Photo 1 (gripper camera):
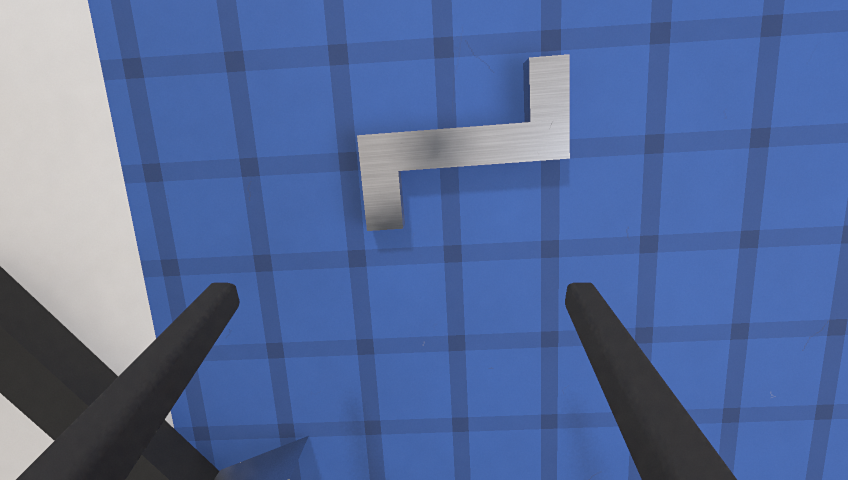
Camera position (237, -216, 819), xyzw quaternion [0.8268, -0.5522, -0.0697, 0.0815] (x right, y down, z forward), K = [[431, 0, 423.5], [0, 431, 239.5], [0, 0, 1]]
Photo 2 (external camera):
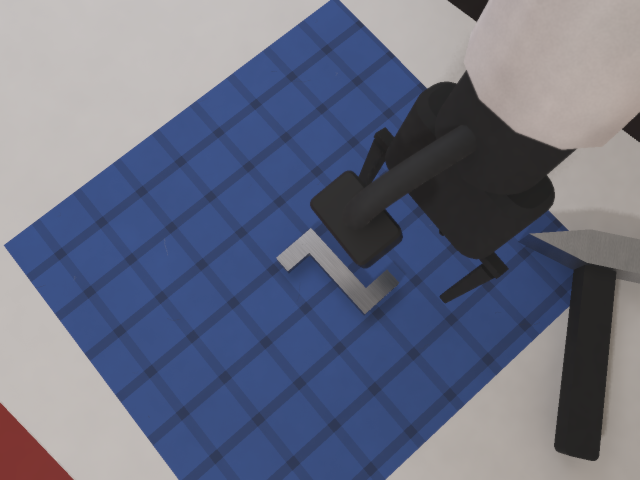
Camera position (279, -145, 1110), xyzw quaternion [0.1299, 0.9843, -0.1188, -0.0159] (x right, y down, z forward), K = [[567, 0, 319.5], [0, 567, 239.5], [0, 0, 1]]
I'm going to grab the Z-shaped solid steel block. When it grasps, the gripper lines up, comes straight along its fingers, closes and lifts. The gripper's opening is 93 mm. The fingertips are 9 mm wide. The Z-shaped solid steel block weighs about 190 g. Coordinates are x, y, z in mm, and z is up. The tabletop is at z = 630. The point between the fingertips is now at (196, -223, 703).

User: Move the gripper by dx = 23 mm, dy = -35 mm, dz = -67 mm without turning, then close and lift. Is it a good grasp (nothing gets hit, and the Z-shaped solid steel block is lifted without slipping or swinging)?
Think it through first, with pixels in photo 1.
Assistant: Open fingertips: (399, 226) and (617, 225)
Their height above the table: 7 mm
Way in: a finger hits the Z-shaped solid steel block at (385, 229).
Answer: No.

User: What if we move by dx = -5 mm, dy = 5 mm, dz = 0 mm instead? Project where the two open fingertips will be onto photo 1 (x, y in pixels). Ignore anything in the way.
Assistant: (215, 301) and (541, 301)

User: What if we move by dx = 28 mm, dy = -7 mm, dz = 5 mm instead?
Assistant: (285, 217) and (644, 216)

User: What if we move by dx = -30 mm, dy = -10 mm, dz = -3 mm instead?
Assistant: (245, 389) and (548, 391)

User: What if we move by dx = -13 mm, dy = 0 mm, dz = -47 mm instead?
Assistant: (280, 283) and (515, 283)

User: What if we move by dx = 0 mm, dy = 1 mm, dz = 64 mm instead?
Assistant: (26, 441) and (696, 448)

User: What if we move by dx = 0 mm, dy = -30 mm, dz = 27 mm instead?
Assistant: (309, 382) and (724, 385)

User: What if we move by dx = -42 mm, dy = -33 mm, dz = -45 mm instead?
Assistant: (331, 377) and (559, 378)

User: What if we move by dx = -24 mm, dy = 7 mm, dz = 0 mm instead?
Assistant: (190, 356) and (505, 357)
